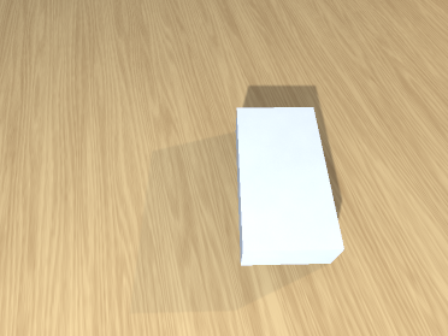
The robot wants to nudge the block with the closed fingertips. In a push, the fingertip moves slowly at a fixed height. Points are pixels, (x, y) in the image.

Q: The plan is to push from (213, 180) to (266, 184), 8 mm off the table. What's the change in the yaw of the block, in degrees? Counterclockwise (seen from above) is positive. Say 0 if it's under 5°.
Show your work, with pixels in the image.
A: In the image, it goes mostly right.
The center of mass is at (280, 179). Projected to the push's height, it's at (278, 184).
The push's line passes through the center of mass.
Pushing right, through the center of mass, slides it with almost no turn.
Answer: 0
